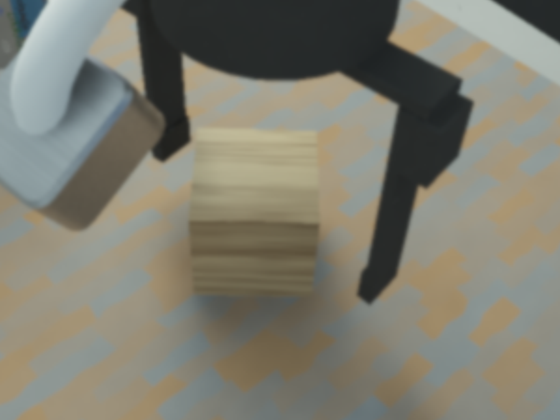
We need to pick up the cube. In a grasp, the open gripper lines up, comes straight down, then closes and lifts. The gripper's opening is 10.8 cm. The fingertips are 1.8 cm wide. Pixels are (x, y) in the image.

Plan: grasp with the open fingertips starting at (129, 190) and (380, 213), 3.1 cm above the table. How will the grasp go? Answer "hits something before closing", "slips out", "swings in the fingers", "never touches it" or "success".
success
